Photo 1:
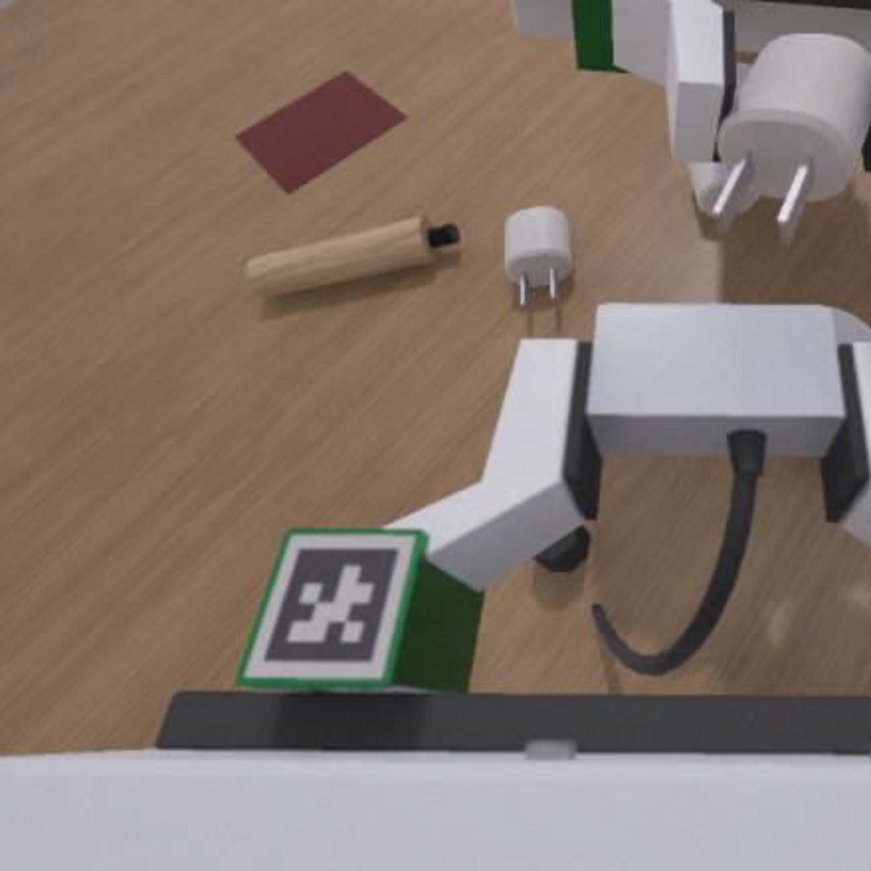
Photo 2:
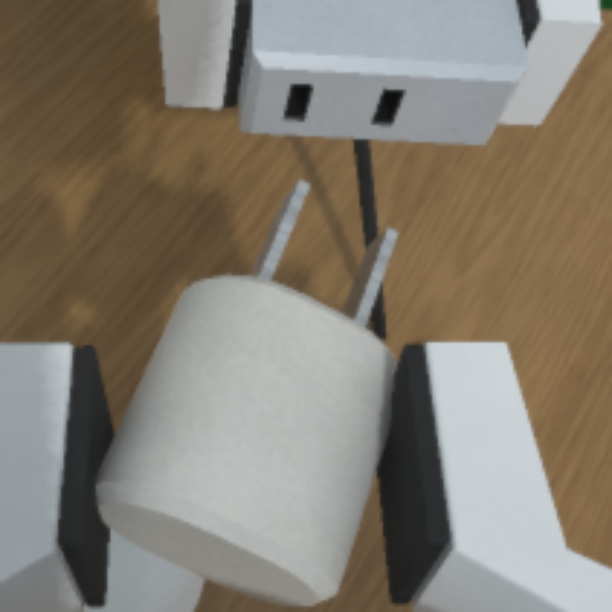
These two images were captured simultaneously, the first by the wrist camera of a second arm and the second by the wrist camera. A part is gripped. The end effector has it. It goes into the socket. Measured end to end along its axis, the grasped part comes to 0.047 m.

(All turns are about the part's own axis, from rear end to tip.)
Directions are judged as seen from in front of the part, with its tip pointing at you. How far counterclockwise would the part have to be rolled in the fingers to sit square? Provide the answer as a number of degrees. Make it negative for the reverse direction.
-19
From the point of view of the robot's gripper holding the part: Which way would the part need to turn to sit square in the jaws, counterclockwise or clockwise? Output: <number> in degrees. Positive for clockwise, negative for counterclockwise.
-19
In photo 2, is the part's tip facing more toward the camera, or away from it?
Away
